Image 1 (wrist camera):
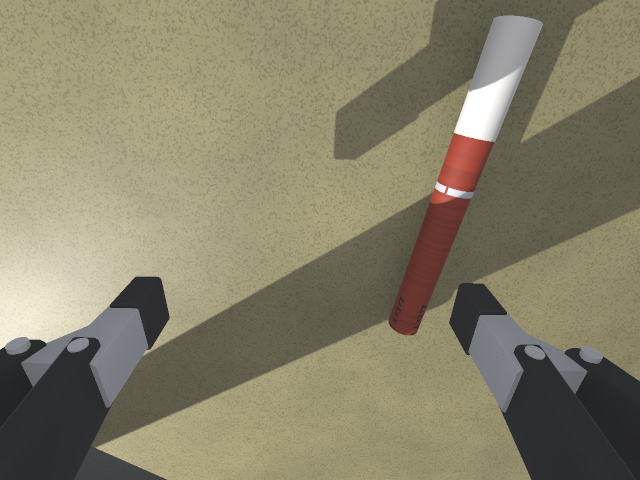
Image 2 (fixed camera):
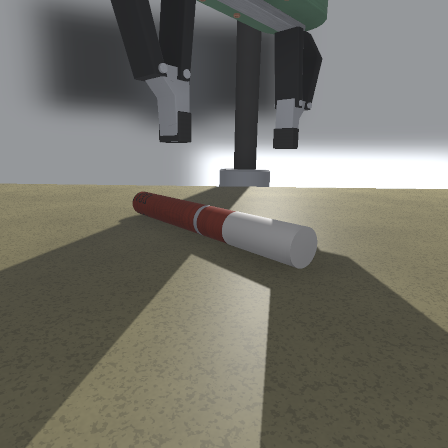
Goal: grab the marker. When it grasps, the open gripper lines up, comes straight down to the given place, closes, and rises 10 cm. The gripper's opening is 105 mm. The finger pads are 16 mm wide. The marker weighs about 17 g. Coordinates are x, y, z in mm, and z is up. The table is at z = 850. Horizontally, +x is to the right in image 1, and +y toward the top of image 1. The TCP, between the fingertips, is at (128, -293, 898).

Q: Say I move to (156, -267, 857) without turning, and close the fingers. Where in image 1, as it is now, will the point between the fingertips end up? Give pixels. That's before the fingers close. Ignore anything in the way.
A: (374, 195)

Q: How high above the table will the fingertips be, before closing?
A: 7 mm

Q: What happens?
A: It's held firmly, and lifts cleanly.

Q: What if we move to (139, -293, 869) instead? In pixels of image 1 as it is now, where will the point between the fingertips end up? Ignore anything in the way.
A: (337, 260)

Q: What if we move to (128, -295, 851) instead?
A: (312, 245)
